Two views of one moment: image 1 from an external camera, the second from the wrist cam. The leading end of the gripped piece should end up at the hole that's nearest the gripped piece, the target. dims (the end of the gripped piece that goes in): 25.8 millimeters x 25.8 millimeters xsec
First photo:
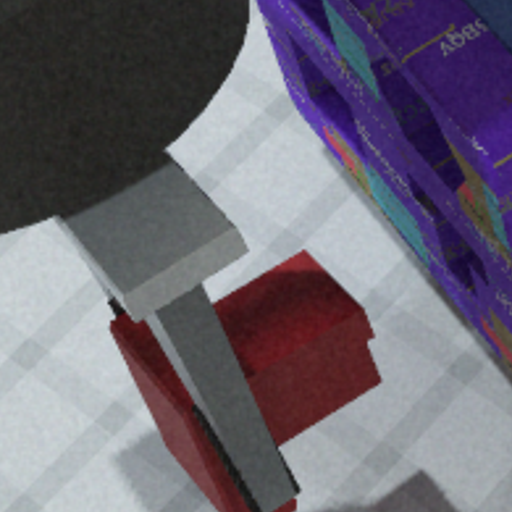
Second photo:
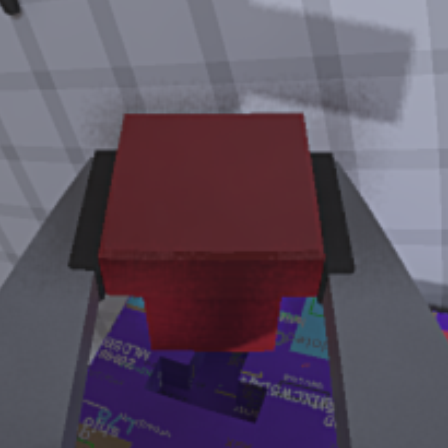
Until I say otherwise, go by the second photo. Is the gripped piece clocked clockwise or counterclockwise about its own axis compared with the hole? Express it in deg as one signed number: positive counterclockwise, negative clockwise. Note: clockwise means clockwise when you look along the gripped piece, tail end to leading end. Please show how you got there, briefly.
Across its leading end, its midline runs from x=156, y=300 to x=271, y=301
Matched to the hole, that would run from x=160, y=286 to x=269, y=316
So it's rolled about 18° counterclockwise
Answer: 18

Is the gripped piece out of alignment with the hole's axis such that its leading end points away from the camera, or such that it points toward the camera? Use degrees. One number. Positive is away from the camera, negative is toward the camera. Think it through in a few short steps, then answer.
Leading end at x=213, y=301
30 mm back along its center line: x=213, y=215
If it were straight, that would be at x=216, y=209
The difference has a component of 6.3 px toward the camera
At about 3.75 px/mm, that's 6.3 / 3.75 = 1.7 mm
Its tail end leans asin(1.7 / 30) = 3° that way, so its leading end points away from the camera
Answer: 3
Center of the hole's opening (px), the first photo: x=453, y=251
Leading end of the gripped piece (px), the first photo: x=352, y=324
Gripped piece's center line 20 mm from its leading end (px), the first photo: x=267, y=376
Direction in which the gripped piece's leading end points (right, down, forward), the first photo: [0.79, -0.49, 0.36]
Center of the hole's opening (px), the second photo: x=218, y=360
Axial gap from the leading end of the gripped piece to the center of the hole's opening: 25.6 mm
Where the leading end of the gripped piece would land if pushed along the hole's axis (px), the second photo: x=211, y=359
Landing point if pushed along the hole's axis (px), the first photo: x=457, y=256

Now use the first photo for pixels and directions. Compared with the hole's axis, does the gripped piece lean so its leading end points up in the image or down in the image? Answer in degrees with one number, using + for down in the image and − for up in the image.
2

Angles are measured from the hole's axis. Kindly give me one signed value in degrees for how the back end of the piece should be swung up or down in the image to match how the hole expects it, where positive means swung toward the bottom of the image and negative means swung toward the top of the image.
+2°
